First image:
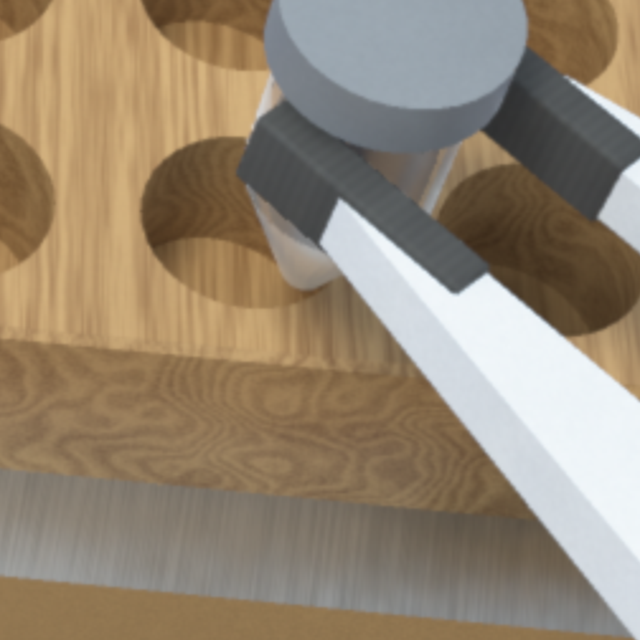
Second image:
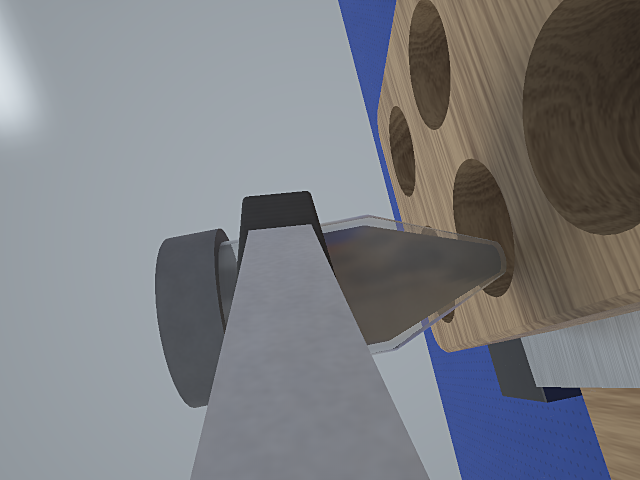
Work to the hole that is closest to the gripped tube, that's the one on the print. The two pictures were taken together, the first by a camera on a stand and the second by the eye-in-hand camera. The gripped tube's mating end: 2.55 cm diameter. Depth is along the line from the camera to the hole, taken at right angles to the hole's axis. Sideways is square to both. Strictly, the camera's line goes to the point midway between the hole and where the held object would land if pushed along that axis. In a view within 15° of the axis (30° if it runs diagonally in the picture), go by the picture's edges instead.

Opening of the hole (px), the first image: [245, 221]
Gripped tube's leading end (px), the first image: [303, 270]
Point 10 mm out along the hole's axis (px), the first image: [258, 180]
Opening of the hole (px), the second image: [479, 228]
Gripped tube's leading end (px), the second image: [498, 257]
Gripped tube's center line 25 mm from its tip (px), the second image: [368, 283]
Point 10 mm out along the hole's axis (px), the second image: [433, 237]
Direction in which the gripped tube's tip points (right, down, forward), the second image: [0.98, -0.19, 0.05]
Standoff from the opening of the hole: 1.4 mm
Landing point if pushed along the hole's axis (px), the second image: [505, 256]
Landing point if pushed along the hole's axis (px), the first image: [301, 276]

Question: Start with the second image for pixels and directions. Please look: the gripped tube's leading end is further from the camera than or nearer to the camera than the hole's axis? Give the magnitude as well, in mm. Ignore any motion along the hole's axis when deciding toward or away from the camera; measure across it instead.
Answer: 9.2 mm nearer

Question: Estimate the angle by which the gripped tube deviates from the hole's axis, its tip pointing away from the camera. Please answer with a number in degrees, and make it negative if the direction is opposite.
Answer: 1

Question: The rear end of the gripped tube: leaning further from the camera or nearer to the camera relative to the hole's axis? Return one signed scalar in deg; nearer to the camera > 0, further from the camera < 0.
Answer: 1

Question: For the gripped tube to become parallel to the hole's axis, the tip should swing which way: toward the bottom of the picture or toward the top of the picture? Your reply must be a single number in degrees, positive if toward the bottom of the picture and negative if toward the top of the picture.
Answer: 0

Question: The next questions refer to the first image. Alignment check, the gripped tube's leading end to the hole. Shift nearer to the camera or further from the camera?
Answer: Further

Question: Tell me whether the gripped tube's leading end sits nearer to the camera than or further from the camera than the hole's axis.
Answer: Nearer

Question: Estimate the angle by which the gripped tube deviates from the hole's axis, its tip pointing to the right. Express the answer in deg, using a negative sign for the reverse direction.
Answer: -1

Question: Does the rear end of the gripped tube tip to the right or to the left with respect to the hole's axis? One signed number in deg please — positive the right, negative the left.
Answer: 1
